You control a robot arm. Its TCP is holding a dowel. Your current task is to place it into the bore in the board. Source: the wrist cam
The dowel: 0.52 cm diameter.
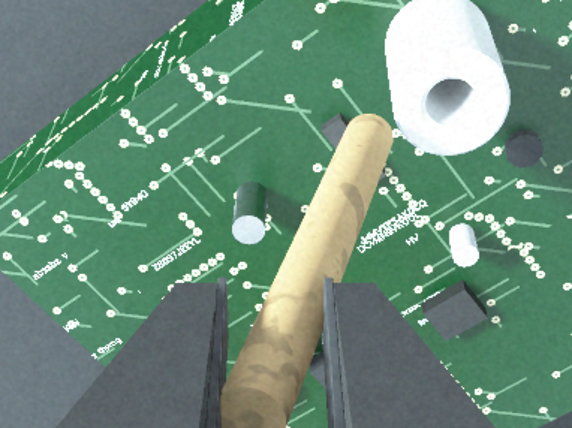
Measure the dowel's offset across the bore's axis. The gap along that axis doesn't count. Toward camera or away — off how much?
1.2 mm away from the camera.
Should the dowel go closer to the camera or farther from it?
Closer
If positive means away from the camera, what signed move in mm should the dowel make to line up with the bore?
-1.2 mm
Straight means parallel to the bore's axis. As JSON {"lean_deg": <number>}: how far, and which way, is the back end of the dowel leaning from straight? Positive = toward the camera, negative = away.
{"lean_deg": 6}
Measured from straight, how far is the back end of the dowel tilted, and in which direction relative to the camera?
6°, toward the camera
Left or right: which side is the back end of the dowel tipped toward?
Left
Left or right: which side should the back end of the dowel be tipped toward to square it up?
Right
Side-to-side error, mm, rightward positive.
-9.2 mm
